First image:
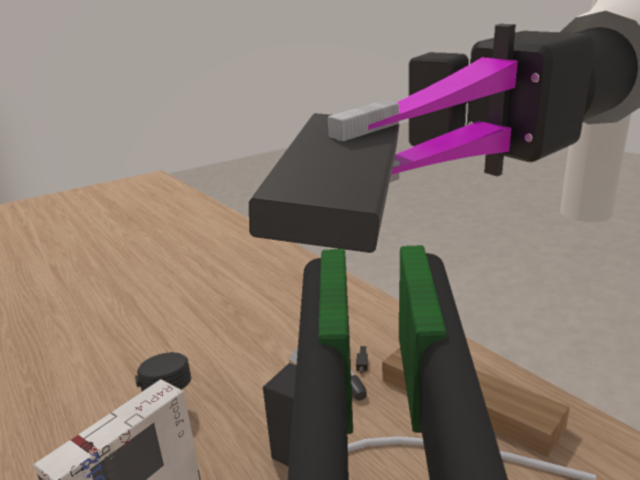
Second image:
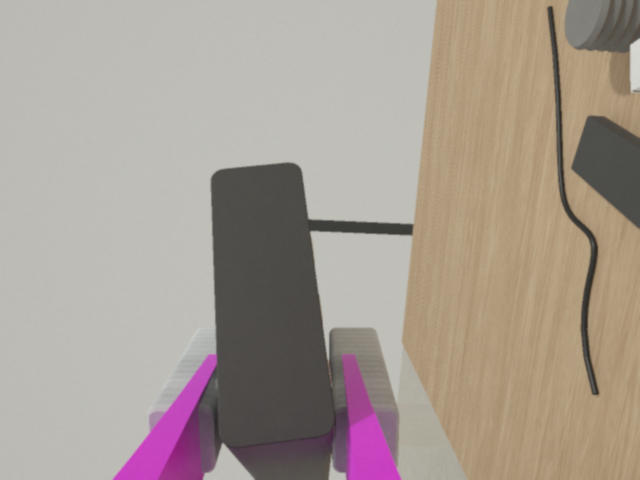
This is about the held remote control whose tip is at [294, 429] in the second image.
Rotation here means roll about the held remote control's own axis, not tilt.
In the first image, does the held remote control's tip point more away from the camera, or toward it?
Toward
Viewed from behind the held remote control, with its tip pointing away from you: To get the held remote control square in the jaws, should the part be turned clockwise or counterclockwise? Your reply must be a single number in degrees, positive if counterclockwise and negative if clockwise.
-7
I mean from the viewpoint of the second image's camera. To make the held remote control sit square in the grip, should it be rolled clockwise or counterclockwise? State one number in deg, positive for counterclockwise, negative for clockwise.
-7
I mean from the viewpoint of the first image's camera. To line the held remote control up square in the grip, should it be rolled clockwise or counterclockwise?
Counterclockwise
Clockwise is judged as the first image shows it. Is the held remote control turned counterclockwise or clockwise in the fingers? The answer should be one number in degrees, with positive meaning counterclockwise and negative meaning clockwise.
-7
